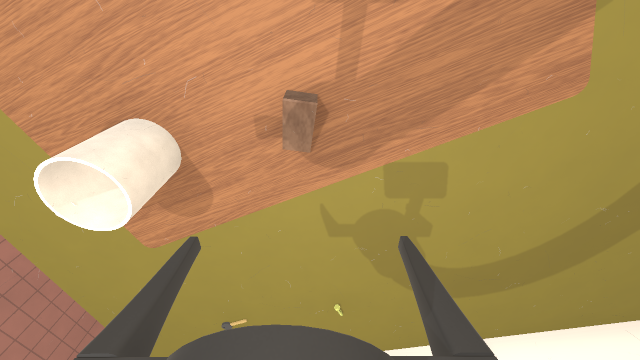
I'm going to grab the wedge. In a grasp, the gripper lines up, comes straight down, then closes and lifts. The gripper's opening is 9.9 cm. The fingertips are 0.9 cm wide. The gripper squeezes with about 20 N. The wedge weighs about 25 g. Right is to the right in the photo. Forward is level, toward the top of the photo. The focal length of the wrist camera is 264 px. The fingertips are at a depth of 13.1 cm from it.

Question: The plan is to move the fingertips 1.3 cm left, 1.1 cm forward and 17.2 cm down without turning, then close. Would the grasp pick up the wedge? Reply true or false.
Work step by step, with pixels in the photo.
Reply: Open fingertips: [249, 116] and [345, 115]
Their height above the table: 1.3 cm
Way in: clear.
The fingers overlap it by 1.5 cm from their tips.
Width at the pads: 3.2 cm
Once gripped, the pads press on it about 5° from head-on.
Weight: about 25 g
Center of mass: [299, 117], 0.3 cm horizontally from the middle of where it's gripped
The pads can hold that.
Answer: true

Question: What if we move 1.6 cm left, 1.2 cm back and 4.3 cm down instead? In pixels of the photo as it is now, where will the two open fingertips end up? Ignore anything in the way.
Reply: [205, 208] and [355, 208]

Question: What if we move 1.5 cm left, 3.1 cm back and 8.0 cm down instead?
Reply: [228, 200] and [349, 200]

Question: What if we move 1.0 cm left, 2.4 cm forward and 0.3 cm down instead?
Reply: [167, 198] and [382, 197]
